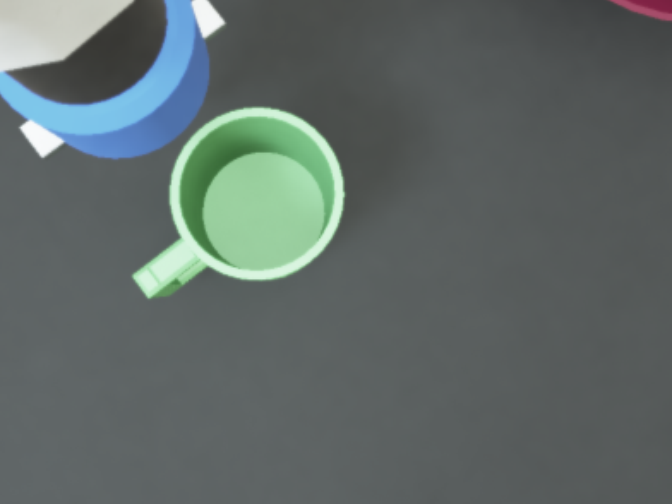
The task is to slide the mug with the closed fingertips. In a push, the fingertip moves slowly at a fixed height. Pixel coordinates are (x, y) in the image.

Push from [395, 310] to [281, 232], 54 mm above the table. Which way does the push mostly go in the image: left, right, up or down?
left

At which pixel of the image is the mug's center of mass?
[251, 213]

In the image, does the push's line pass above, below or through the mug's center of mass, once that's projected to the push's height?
Through it

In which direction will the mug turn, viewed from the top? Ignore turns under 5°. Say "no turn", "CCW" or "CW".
no turn
